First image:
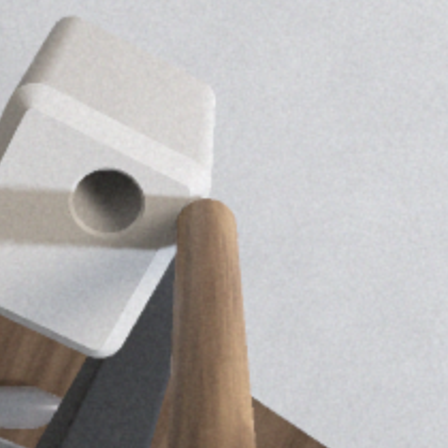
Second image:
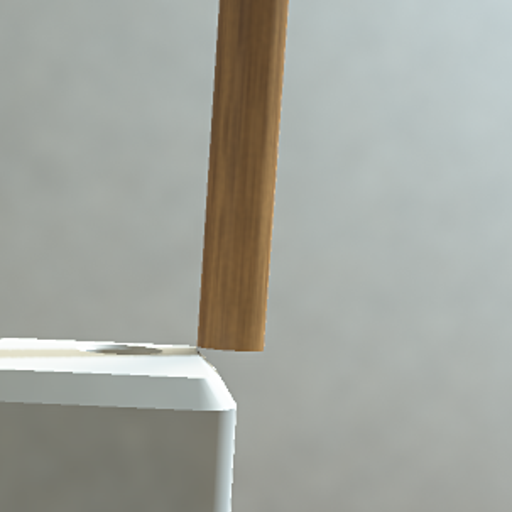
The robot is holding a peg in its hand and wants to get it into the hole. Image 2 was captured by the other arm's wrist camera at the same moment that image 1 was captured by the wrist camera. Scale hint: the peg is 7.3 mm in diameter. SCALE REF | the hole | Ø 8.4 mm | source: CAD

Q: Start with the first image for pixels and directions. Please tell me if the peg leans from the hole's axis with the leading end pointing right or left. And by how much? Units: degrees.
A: left, 1 degree
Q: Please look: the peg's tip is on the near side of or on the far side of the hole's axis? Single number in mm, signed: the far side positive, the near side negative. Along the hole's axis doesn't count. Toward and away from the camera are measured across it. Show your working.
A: The first image: leading end at (206, 226), hole at (106, 202)
The second image: leading end at (230, 348), hole at (119, 349)
Let g be the gap along the axis, d the offset away from the first image's camera, and s the offset to the right in the first image
s ≈ 12.4 mm
In the first image it looks -0.3 mm out along the axis: 0.39 g + 0.92 d - 0.1 s = -0.3
In the second image it looks 0.6 mm out along the axis: 0.99 g - 0.11 d + 0.03 s = 0.6
Solving: g = 0.3 mm, d = 0.9 mm
Answer: 0.9
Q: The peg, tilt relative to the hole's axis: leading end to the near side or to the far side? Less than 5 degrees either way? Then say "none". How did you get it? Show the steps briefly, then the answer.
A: Leading end at (206, 226)
30 mm back along its center line: (209, 339)
If it were straight, that would be at (199, 345)
The difference has a component of 7.8 px to the near side
At about 8.99 px/mm, that's 7.8 / 8.99 = 0.9 mm
Its rear end leans asin(0.9 / 30) = 2° that way, so its leading end points to the far side
Answer: none
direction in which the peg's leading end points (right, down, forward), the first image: [-0.03, -0.36, 0.93]
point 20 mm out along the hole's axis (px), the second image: (127, 158)
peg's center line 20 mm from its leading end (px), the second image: (242, 163)
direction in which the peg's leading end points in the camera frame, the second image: [-0.06, 0.99, 0.09]
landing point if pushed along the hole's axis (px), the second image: (229, 350)
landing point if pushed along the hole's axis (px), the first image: (206, 225)
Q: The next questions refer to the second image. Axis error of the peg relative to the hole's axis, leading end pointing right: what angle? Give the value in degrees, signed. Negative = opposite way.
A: -1
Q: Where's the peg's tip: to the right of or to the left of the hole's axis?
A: right
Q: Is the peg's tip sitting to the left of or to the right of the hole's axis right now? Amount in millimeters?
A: right, 11.9 mm
